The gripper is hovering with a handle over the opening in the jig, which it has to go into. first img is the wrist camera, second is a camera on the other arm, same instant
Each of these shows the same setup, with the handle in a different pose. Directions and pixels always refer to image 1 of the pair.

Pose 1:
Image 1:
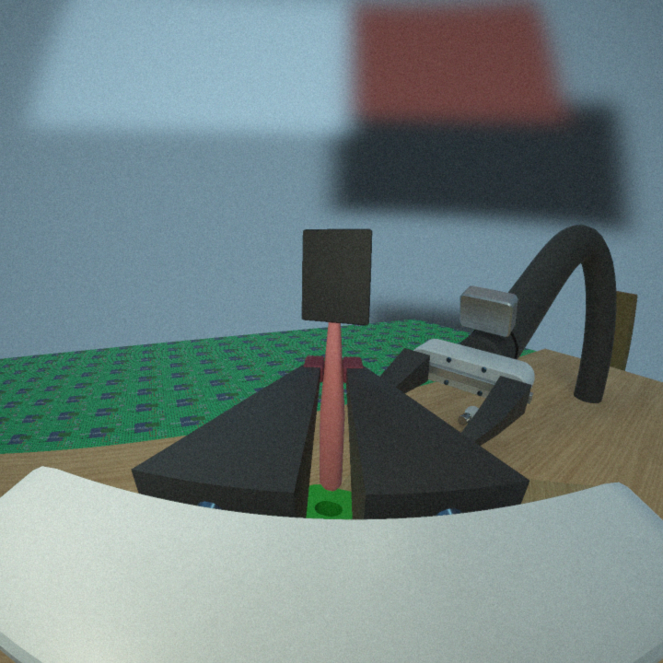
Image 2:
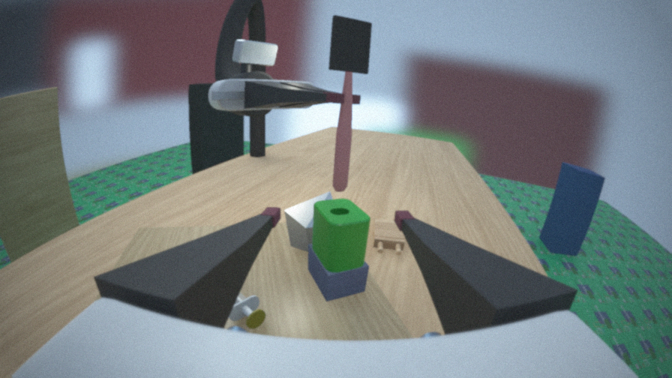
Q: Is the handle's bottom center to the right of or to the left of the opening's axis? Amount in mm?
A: right, 0.7 mm
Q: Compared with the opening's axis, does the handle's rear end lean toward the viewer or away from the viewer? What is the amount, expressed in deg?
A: 0°
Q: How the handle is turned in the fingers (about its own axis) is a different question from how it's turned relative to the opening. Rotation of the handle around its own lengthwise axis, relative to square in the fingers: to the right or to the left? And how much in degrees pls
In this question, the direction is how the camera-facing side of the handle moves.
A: left, 18°

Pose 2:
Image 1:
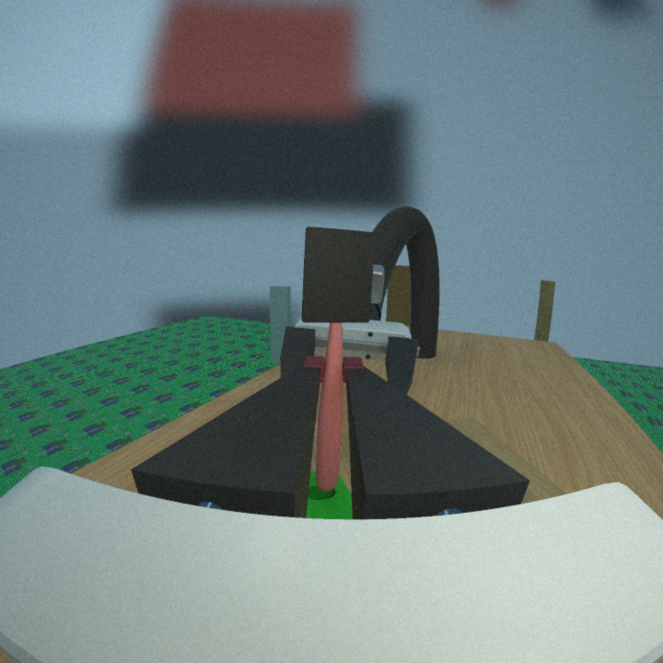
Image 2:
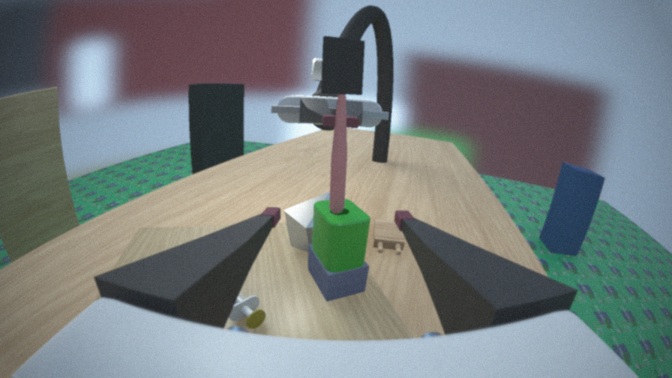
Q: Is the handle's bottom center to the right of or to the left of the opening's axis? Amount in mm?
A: right, 2.9 mm
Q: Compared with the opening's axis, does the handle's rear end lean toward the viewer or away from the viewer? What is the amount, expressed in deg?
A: away, 1°
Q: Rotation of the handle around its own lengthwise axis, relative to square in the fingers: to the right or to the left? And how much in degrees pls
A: right, 16°

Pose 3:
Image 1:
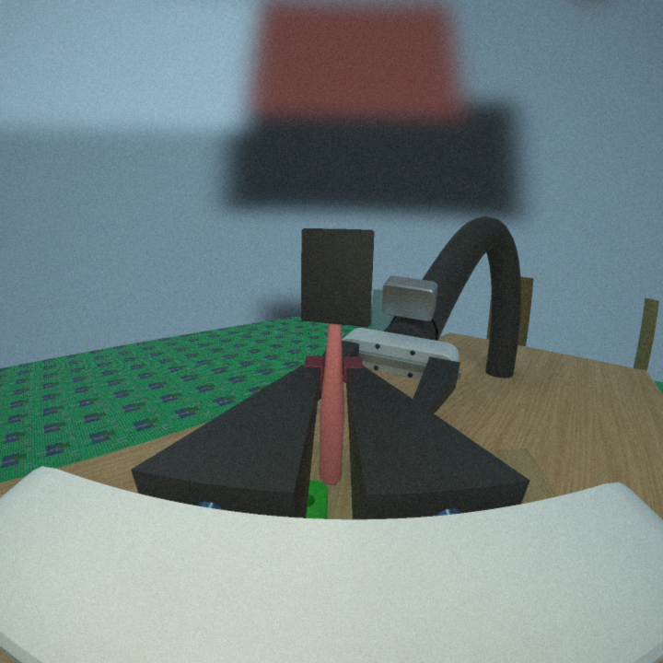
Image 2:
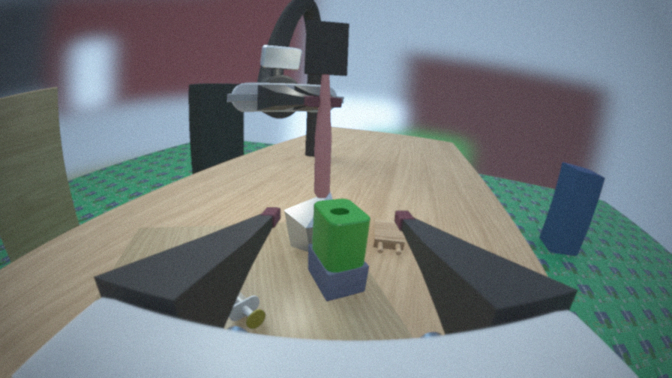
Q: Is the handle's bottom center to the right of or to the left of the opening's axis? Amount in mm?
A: right, 16.2 mm
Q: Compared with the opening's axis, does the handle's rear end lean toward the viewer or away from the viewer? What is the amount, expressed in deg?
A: toward, 4°
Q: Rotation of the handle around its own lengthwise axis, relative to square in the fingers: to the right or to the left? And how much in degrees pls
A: left, 15°

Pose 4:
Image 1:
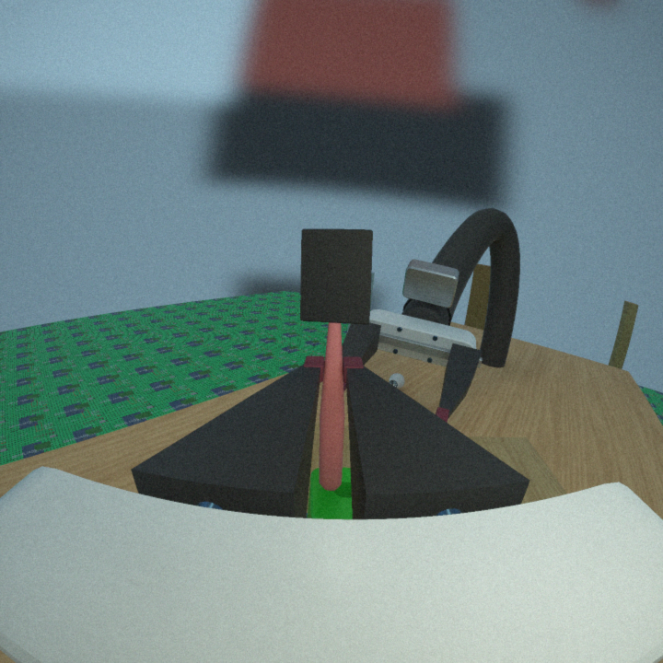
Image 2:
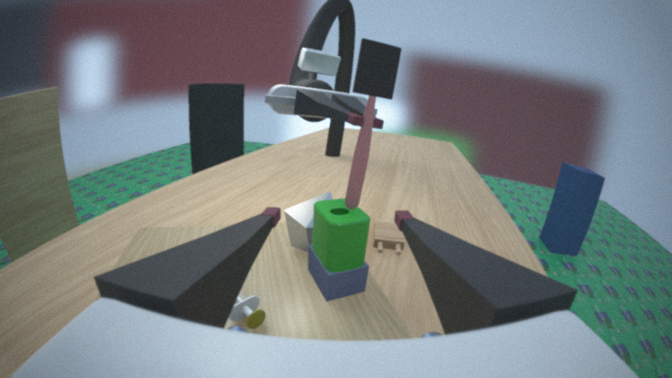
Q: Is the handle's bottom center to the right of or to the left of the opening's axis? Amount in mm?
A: left, 9.6 mm
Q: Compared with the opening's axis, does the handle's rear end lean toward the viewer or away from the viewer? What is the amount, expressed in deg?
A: away, 3°
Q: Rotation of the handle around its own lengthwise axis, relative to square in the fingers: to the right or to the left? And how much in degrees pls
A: left, 9°

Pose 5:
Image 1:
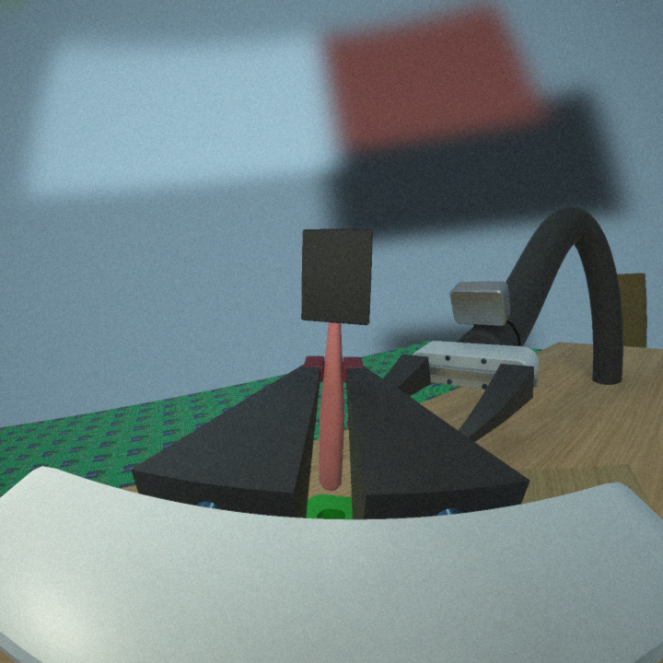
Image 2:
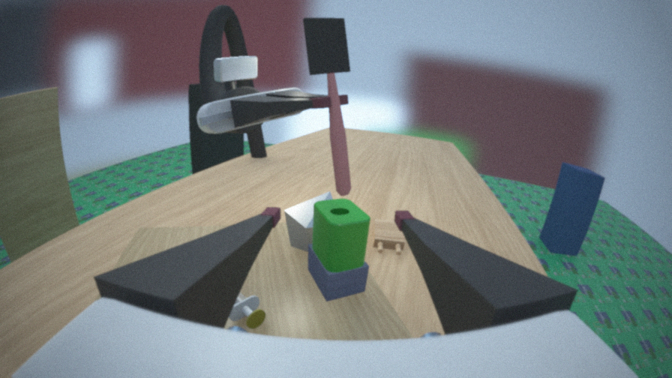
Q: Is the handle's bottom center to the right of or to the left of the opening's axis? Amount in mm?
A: right, 1.8 mm
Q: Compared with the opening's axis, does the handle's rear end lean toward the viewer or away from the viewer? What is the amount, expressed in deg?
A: toward, 7°
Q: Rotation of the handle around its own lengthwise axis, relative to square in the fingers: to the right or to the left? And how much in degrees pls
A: left, 16°
